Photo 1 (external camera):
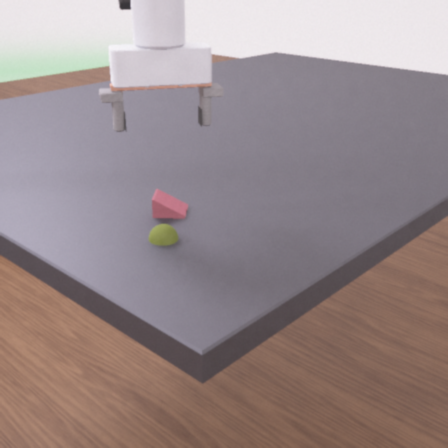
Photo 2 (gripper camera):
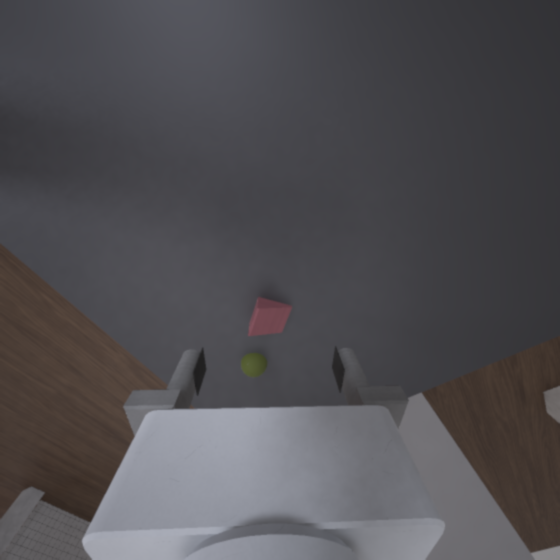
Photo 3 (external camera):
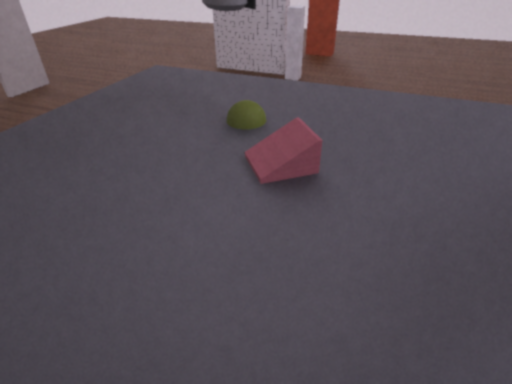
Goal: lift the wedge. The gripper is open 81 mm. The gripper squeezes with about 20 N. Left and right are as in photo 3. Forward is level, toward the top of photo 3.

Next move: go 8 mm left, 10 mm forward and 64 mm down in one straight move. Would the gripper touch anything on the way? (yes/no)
no
